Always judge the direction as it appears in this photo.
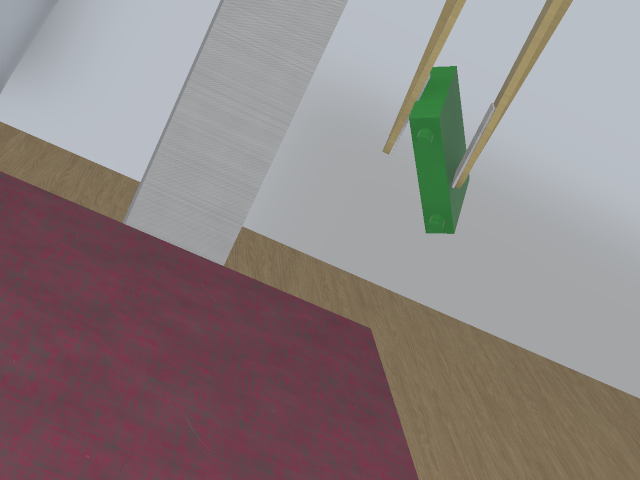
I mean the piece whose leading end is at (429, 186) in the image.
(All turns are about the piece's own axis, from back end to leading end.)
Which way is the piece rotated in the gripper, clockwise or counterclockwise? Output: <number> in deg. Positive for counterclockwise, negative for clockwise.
32
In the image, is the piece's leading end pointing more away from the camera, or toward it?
toward
